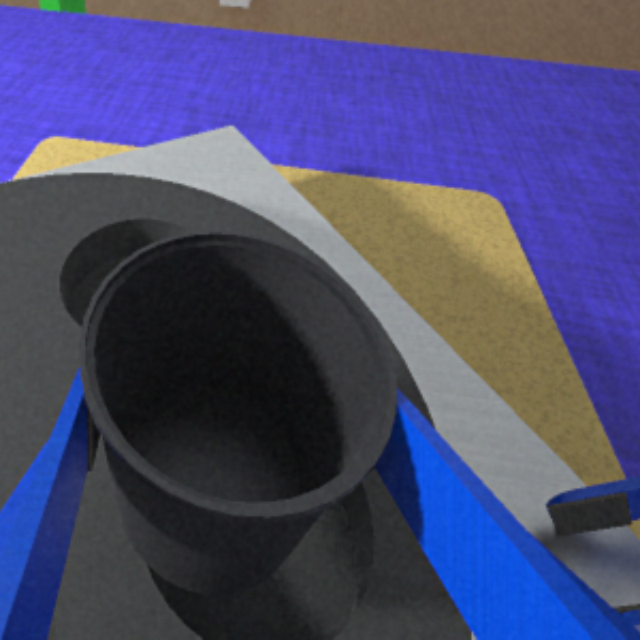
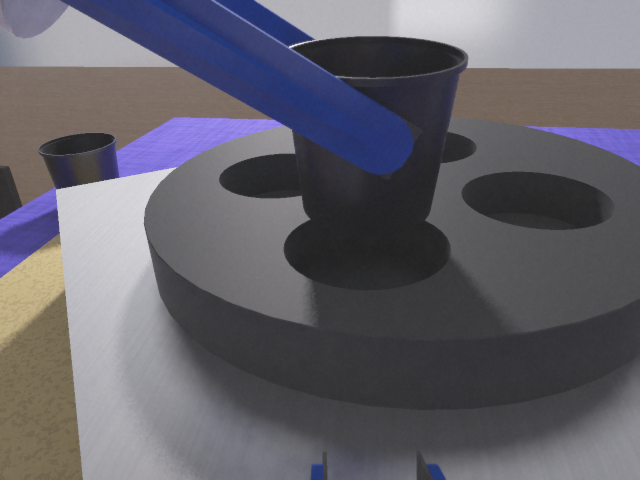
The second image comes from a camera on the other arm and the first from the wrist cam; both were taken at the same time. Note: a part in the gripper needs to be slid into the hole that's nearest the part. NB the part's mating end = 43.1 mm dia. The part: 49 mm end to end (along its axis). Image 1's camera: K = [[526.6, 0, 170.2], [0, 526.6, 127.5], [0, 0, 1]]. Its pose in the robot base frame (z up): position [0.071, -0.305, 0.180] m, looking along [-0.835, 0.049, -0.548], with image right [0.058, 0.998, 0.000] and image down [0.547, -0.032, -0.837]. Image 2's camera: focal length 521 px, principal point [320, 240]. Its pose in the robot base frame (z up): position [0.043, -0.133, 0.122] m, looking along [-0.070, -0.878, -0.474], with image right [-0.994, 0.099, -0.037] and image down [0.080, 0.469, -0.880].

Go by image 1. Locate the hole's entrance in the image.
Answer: [252, 500]
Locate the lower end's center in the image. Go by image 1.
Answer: [208, 474]
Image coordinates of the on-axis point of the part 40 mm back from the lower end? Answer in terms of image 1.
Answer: [229, 368]
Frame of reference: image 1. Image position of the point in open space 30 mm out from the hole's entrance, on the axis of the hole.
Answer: [264, 434]
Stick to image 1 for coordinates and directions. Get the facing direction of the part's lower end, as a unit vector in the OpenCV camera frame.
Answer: [-0.06, 0.84, 0.53]
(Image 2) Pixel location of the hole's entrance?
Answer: [366, 243]
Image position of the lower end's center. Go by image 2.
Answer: [366, 203]
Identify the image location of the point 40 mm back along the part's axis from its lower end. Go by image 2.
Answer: [370, 85]
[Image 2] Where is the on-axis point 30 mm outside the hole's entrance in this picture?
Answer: [366, 157]
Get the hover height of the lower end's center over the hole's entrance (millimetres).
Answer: 9.8 mm
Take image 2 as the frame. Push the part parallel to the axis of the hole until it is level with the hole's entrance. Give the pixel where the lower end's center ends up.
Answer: [366, 229]
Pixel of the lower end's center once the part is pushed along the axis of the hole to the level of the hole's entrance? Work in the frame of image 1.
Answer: [206, 493]
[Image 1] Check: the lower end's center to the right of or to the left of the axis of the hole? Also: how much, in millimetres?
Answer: left, 10.6 mm
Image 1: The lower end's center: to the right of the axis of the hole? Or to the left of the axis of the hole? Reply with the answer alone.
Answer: left
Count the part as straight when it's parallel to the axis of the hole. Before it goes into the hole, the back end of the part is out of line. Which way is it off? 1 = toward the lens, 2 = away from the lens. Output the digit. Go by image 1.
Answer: 2
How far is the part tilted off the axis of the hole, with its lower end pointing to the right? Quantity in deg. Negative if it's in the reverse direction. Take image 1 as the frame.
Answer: -3
